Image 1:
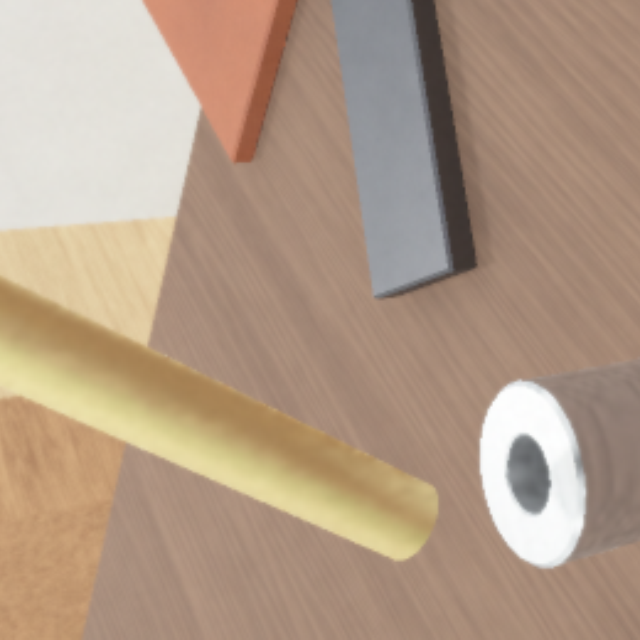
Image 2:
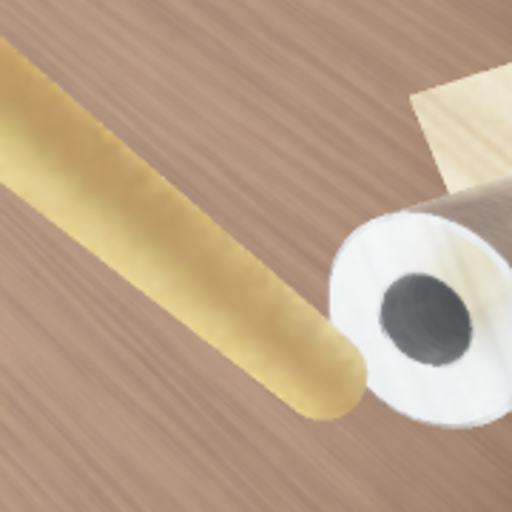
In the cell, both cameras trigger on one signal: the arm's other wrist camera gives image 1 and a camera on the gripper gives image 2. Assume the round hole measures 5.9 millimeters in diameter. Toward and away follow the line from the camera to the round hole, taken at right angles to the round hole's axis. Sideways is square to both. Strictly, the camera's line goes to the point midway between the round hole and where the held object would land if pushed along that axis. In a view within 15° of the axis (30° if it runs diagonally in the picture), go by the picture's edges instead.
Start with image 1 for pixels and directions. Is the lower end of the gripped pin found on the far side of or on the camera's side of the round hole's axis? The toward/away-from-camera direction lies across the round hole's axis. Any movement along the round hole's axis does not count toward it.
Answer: far side
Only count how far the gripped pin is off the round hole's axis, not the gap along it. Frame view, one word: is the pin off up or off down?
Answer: down
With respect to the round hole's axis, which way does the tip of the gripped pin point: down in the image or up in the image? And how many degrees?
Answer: down, 30.1°
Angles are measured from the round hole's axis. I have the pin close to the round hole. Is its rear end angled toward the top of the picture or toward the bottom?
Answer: Top
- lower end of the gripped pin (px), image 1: [411, 521]
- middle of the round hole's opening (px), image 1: [526, 474]
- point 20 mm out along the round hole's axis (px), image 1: [274, 534]
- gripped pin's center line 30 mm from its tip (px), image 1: [42, 350]
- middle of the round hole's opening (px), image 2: [424, 320]
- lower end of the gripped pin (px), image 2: [323, 375]
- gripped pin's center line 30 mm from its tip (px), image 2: [81, 177]
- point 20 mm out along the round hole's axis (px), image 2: [263, 390]
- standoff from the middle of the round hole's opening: 8.3 mm
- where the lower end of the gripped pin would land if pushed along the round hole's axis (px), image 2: [385, 347]
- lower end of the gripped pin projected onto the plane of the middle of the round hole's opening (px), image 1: [508, 497]
